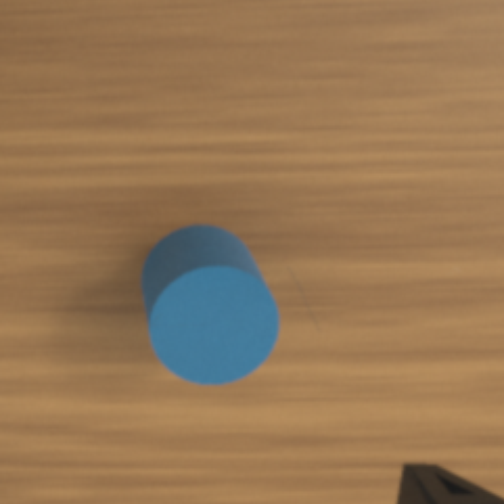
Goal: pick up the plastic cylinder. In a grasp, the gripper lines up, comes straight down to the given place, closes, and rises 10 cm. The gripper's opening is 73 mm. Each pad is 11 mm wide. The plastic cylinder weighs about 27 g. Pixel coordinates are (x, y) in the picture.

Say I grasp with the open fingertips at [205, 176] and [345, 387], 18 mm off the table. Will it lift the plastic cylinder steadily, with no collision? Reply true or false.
false
